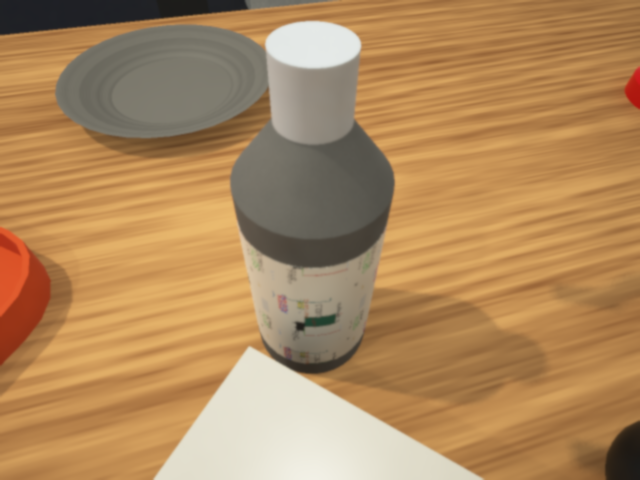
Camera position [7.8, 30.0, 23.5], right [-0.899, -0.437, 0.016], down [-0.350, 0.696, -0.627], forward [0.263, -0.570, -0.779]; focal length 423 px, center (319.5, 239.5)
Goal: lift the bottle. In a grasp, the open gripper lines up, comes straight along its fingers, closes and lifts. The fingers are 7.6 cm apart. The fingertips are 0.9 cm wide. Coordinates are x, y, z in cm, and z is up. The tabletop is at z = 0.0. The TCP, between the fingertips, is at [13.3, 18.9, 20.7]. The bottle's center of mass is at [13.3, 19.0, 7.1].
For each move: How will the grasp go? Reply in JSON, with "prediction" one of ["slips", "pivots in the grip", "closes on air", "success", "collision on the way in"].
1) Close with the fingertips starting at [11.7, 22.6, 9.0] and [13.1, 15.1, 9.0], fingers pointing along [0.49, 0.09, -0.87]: {"prediction": "success"}
